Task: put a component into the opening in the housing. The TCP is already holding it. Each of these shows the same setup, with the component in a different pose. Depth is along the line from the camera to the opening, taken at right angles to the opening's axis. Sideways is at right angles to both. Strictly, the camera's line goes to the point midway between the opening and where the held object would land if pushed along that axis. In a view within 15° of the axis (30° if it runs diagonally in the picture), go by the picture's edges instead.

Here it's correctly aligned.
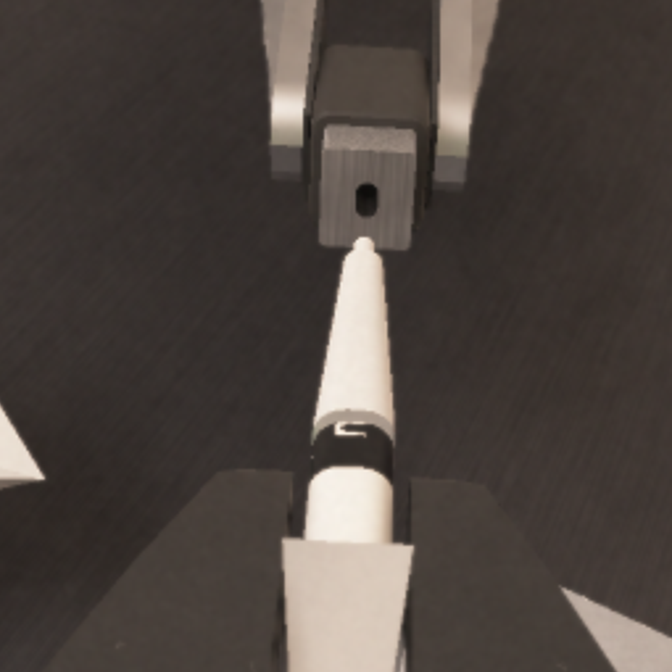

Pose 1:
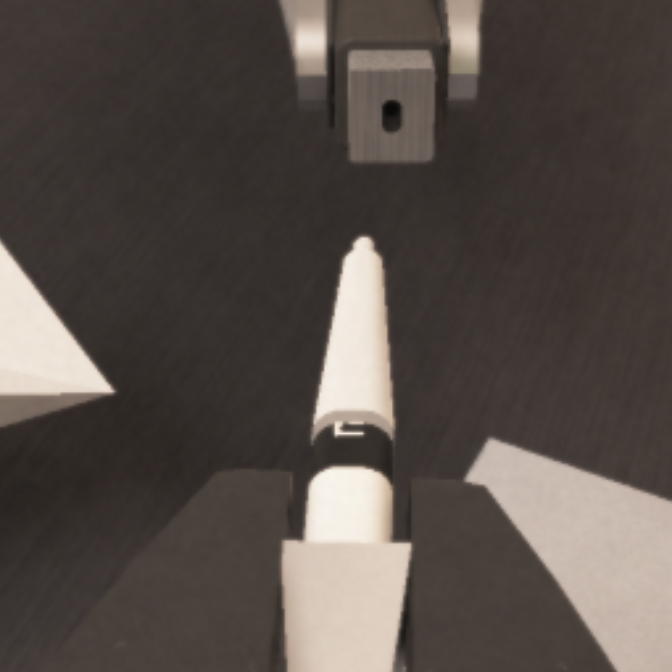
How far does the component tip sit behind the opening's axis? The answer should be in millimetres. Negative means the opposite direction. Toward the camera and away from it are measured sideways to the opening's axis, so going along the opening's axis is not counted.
1

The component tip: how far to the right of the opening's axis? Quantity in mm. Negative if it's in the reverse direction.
-4

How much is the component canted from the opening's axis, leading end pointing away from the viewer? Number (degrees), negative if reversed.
0

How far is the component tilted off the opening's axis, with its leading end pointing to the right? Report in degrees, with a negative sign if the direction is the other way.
4
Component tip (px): (364, 252)

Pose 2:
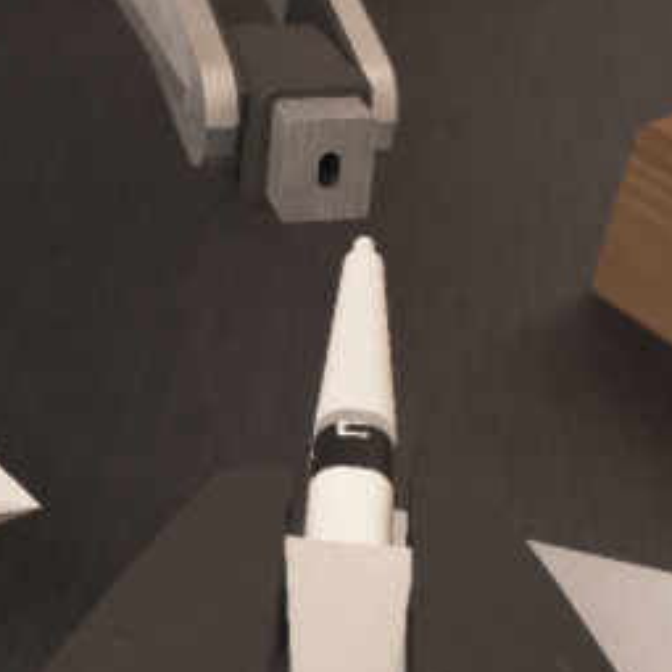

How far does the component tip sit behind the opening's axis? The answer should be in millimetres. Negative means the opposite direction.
3

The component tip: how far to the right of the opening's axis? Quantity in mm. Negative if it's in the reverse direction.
-2

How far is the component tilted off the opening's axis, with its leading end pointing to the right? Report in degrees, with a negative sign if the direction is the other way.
18
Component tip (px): (363, 252)

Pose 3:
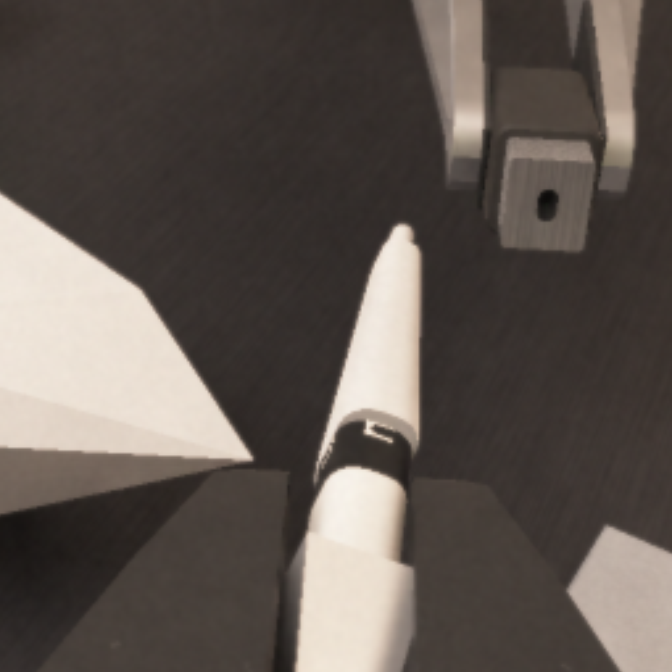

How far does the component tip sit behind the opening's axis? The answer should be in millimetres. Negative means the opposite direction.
-10

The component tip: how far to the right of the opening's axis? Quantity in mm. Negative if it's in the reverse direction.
-16

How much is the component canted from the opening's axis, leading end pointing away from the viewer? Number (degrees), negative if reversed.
-3

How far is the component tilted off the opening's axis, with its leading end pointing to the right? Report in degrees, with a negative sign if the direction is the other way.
5
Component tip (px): (399, 239)

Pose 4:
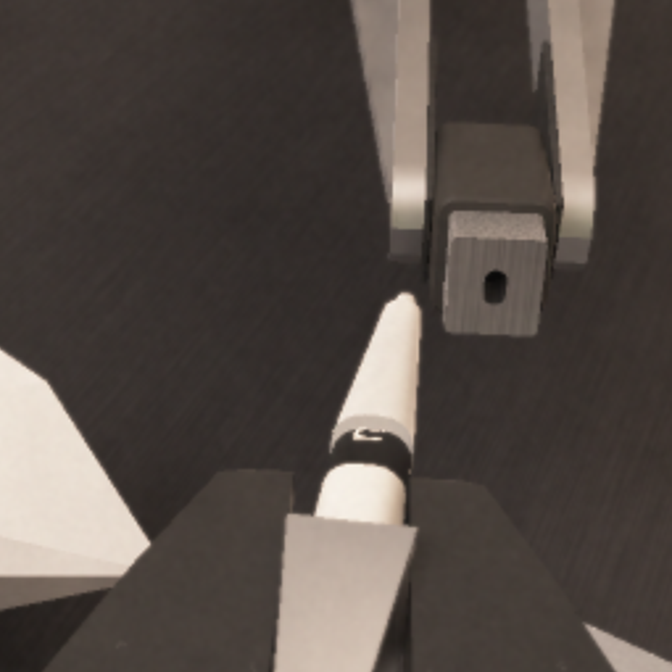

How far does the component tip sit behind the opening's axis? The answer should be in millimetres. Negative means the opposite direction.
-1

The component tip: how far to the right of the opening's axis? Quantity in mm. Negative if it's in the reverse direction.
-9

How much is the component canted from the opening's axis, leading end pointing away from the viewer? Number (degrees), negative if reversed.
9

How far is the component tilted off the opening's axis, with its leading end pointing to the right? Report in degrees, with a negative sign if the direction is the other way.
4
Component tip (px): (405, 309)
